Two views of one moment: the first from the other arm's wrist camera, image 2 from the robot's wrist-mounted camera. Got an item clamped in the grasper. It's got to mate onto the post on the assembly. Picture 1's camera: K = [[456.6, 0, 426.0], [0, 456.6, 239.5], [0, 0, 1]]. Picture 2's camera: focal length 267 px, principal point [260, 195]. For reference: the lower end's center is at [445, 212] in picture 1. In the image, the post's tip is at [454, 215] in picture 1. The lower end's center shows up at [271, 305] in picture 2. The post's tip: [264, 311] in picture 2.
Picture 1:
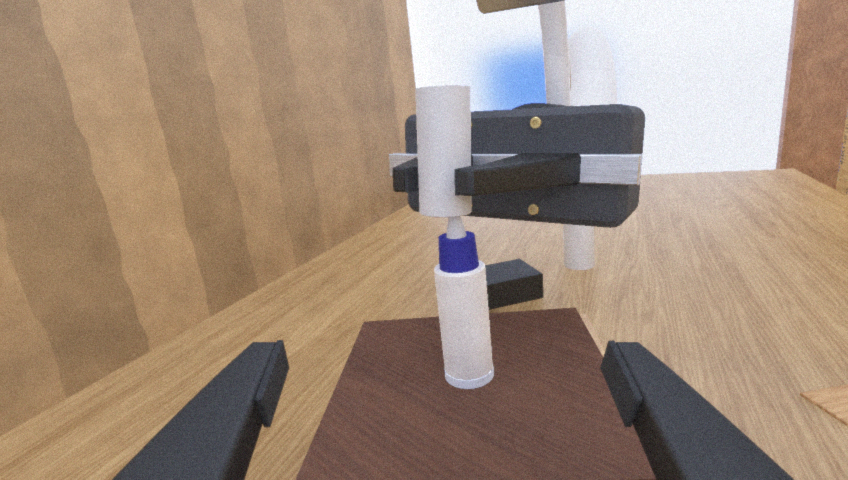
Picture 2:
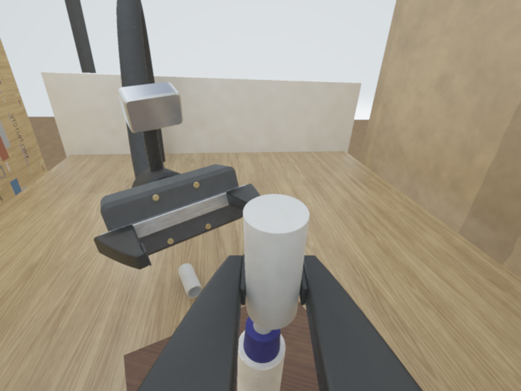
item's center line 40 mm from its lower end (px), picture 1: [443, 105]
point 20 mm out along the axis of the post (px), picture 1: [449, 163]
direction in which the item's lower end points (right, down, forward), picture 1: [0.03, 0.97, 0.24]
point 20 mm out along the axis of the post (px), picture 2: [267, 273]
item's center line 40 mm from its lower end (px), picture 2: [275, 227]
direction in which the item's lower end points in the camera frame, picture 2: [-0.01, 0.84, 0.54]
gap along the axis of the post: 1 mm
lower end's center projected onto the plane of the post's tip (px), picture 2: [271, 308]
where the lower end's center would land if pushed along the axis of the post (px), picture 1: [445, 215]

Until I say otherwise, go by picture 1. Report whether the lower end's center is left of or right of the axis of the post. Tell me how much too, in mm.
left, 3 mm

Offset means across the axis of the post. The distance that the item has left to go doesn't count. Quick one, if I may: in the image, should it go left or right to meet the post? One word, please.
right

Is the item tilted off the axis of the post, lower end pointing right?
no

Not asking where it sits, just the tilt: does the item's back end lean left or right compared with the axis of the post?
right

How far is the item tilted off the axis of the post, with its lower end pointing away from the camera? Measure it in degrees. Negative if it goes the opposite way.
-3

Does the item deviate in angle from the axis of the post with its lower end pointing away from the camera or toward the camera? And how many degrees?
toward, 3°
